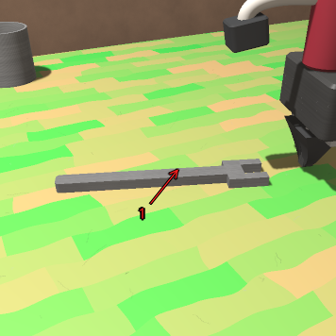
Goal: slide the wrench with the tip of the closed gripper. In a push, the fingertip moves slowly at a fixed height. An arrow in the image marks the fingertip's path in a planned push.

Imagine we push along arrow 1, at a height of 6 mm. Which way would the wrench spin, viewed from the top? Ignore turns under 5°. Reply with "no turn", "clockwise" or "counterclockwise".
no turn
